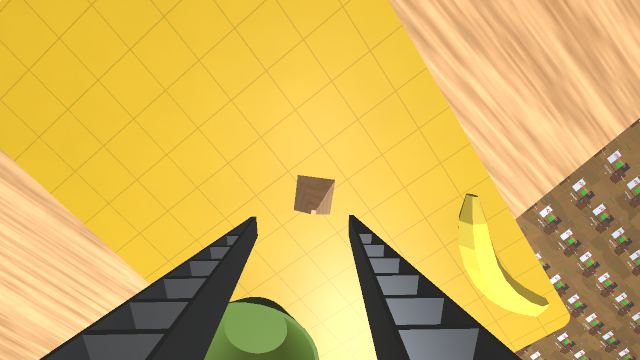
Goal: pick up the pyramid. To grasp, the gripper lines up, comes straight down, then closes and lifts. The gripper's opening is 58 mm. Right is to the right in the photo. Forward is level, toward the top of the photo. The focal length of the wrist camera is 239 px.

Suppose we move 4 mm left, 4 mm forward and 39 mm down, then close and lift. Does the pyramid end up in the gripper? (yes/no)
yes
